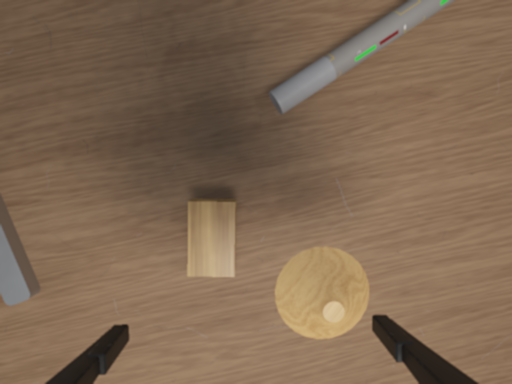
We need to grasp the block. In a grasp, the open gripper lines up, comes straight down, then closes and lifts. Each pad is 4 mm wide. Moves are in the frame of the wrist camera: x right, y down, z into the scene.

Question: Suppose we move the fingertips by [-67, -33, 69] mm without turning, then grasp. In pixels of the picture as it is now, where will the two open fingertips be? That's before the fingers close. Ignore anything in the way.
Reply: [67, 228] and [223, 224]

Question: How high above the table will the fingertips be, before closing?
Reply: 14 mm

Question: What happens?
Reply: A finger hits the block on the way in.

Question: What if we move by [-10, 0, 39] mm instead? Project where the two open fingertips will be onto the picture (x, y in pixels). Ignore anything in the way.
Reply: [142, 298] and [325, 291]
